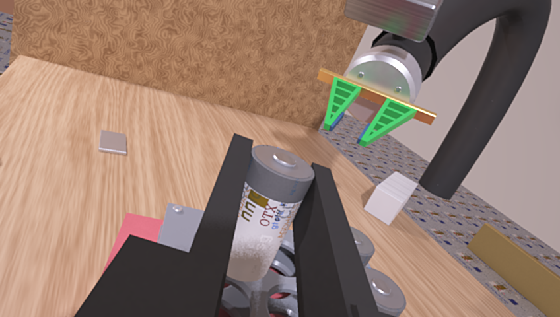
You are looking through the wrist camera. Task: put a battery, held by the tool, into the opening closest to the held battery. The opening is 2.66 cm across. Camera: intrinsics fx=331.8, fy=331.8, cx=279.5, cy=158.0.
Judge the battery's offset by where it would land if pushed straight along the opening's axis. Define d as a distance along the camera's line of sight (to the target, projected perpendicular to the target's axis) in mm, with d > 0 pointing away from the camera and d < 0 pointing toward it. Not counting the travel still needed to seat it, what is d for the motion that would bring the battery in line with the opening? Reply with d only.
-9.6
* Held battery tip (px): (240, 258)
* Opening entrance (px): (223, 299)
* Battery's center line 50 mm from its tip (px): (283, 161)
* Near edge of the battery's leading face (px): (231, 278)
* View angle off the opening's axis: 44°
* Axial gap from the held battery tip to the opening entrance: 15.0 mm
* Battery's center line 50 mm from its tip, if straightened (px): (283, 161)
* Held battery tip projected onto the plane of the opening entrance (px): (229, 283)
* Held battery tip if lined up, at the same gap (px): (235, 273)
